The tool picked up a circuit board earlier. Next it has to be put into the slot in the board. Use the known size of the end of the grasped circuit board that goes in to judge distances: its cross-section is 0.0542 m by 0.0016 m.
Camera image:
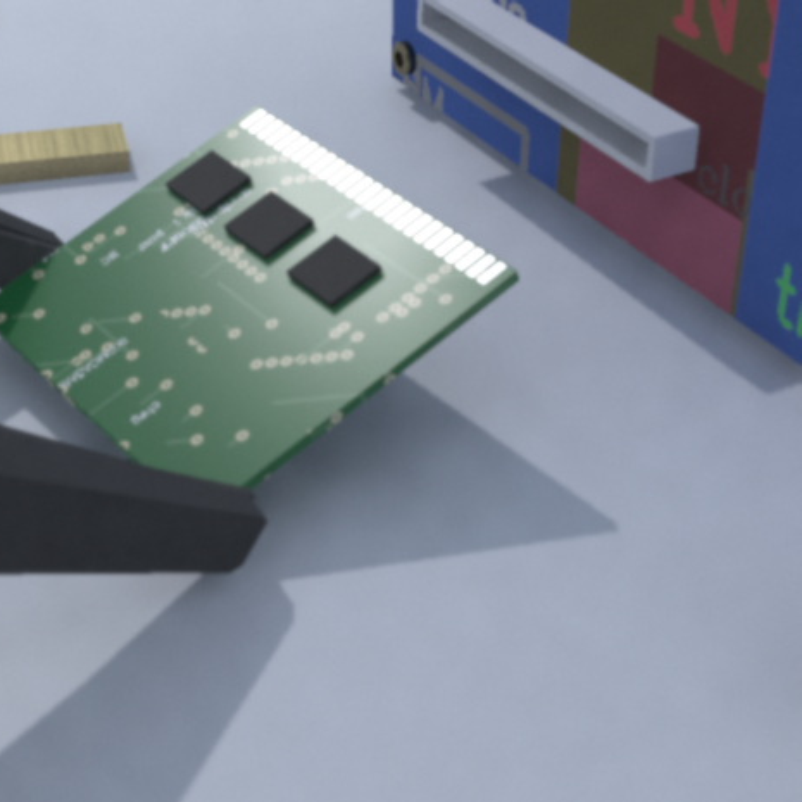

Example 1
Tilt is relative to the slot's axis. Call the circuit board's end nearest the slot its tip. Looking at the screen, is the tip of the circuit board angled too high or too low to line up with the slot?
Too high
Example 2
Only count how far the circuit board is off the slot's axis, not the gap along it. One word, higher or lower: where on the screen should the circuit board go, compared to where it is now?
higher
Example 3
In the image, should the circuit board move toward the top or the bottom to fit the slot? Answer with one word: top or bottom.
top
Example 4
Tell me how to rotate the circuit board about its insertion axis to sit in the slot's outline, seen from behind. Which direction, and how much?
Counterclockwise, 2 degrees
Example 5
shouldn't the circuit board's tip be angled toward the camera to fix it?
no
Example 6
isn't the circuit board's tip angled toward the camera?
yes
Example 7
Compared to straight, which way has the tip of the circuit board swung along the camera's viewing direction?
Toward the camera
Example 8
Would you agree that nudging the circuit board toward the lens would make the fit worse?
Yes
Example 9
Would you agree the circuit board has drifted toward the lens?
Yes
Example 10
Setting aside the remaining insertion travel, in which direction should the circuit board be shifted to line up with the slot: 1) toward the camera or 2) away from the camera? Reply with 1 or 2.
2
